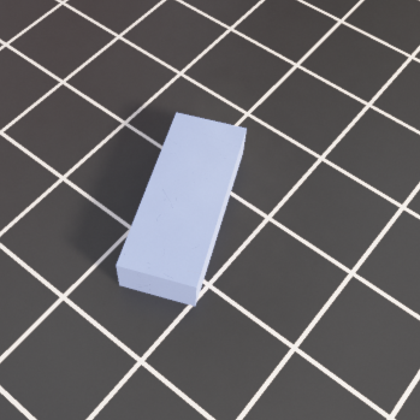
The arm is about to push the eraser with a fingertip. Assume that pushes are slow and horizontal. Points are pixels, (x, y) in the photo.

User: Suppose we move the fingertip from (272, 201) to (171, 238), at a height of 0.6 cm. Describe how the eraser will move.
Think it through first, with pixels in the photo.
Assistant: In the photo, it goes mostly left.
The center of mass is at (185, 204).
The push's line passes below the center of mass.
Pushing left, below the center of mass, turns it clockwise.
Answer: It slides, and turns clockwise by about 25° (seen from above).
